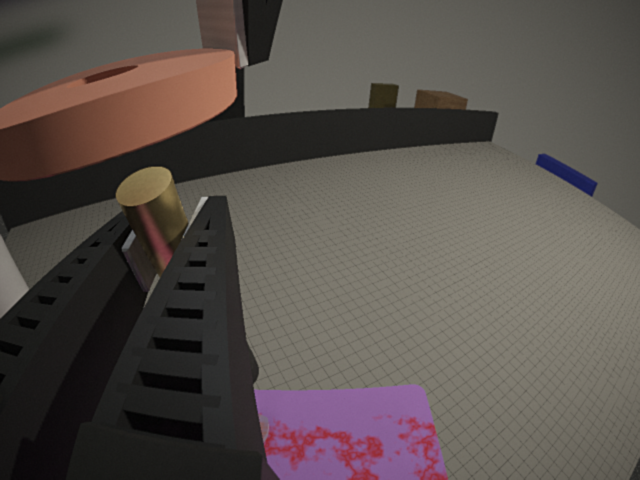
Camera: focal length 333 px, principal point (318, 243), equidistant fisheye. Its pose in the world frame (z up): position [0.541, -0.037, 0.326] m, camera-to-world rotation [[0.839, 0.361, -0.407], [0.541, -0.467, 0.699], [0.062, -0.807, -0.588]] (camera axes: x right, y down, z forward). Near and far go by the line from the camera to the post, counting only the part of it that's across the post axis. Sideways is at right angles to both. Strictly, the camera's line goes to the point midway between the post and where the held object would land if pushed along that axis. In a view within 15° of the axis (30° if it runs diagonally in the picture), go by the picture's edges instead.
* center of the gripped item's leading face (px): (109, 115)
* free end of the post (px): (143, 185)
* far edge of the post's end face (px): (137, 171)
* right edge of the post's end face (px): (170, 172)
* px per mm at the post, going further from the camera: 3.1
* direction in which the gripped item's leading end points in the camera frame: [-0.03, 0.77, 0.64]
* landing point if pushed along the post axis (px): (138, 188)
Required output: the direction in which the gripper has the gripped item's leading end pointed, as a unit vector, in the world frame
[-0.01, 0.07, -1.00]
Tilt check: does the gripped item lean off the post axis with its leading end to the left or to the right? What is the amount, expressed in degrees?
7° left
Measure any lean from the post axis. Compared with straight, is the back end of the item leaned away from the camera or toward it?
Away from the camera
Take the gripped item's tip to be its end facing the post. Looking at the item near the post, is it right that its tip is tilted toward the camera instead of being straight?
Yes
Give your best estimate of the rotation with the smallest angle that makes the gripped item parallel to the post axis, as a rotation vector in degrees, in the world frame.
[9, 4, 0]
